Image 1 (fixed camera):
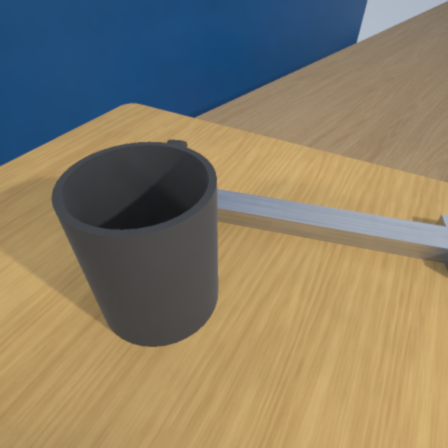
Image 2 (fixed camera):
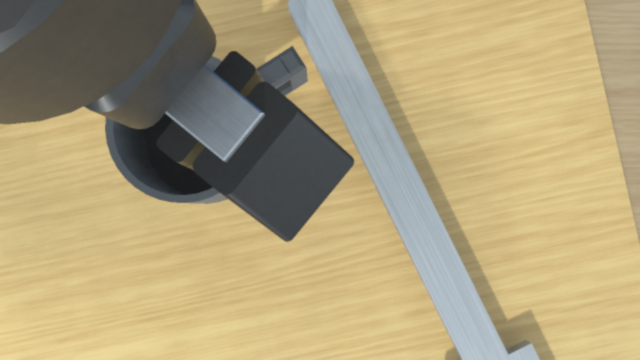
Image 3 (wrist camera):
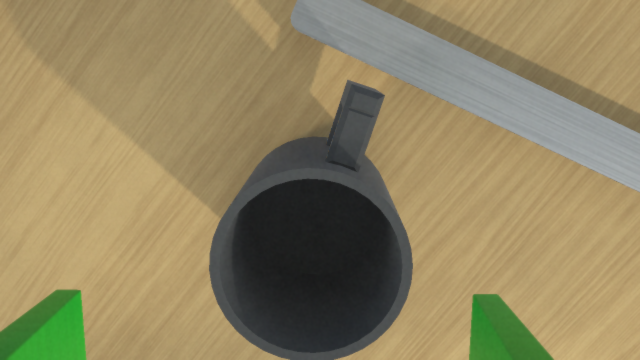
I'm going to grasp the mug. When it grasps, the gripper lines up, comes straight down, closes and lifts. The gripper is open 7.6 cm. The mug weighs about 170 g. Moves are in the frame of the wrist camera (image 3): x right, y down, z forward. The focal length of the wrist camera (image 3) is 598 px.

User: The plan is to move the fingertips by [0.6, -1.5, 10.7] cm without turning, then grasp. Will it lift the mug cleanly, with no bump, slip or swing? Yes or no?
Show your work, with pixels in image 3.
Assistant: Open fingertips: [211, 228] and [413, 230]
Their height above the table: 5.4 cm
Way in: clear.
The fingers overlap it by 2.7 cm from their tips.
Width at the pads: 6.7 cm
Once gripped, the pads press on it head-on.
Weight: about 170 g
Center of mass: [318, 215], 0.0 cm horizontally from the middle of where it's gripped
The pads can hold that.
Answer: Yes

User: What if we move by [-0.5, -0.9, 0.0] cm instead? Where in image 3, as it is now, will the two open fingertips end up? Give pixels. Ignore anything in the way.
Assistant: [60, 299] and [444, 304]
